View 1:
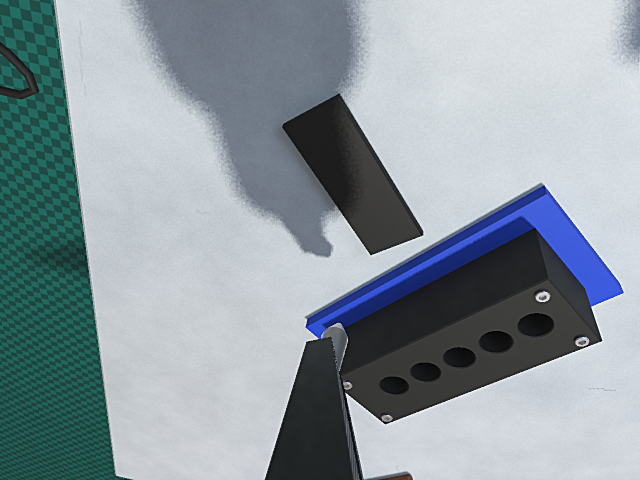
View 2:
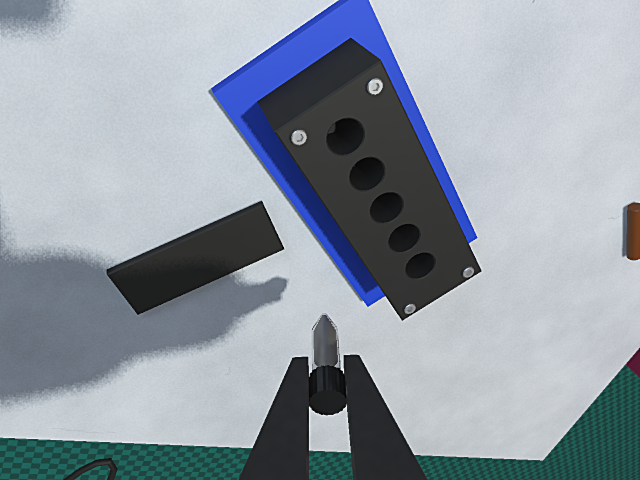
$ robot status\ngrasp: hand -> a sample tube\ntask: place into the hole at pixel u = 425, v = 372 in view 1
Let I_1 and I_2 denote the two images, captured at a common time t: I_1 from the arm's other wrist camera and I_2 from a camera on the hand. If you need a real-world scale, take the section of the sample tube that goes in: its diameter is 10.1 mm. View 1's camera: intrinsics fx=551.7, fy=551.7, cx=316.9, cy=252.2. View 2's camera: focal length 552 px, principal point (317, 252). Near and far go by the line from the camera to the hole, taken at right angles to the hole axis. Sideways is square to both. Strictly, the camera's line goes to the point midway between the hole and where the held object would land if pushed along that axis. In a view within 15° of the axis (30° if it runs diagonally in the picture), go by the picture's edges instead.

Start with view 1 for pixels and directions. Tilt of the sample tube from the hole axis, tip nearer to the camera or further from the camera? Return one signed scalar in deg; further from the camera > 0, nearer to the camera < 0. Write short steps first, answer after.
Tip at (338, 325)
10 mm back along its center line: (334, 339)
If it were straight, that would be at (335, 344)
The difference has a component of 4.3 px nearer to the camera
At about 1.77 px/mm, that's 4.3 / 1.77 = 2.4 mm
Its rear end leans asin(2.4 / 10) = 14° that way, so its tip points further from the camera
So: 14
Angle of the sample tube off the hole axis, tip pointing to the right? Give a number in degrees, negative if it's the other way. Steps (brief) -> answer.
Tip at (338, 325)
10 mm back along its center line: (334, 339)
If it were straight, that would be at (335, 344)
The difference has a component of 1.5 px to the left
At about 2.62 px/mm, that's 1.5 / 2.62 = 0.6 mm
Its rear end leans asin(0.6 / 10) = 3° that way, so its tip points to the right
So: 3
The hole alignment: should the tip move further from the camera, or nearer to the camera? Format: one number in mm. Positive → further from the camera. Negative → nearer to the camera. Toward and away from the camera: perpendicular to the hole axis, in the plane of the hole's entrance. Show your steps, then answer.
View 1: tip at (338, 325), hole at (425, 372)
View 2: tip at (324, 315), hole at (404, 238)
Let g be the gap along the axis, d the offset away from view 1's camera, and s the offset to the right in view 1
s ≈ -36.0 mm
In view 1 it looks -17.1 mm out along the axis: 0.78 g + 0.63 d + 0.06 s = -17.1
In view 2 it looks -43.0 mm across the axis (right is positive): 0.68 d + 0.73 s = -43.0
Solving: g = 0.7 mm, d = -24.6 mm
So: 24.6
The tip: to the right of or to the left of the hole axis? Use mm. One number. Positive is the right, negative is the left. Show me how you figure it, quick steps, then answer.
Tip at (338, 325), hole at (425, 372)
Gap along the axis ≈ 0.5 mm
Pushed straight in, it lands at (339, 324)
Its miss has a component of 89.4 px to the left
Scale that way ≈ 2.48 px/mm
Offset = 89.4 / 2.48 = 36.0 mm
So: -36.0
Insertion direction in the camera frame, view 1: [0.14, -0.63, 0.76]
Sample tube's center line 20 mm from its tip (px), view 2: (325, 351)
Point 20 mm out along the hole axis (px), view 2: (427, 268)
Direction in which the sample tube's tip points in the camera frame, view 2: [-0.02, -0.57, 0.82]
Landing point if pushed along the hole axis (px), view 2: (323, 314)
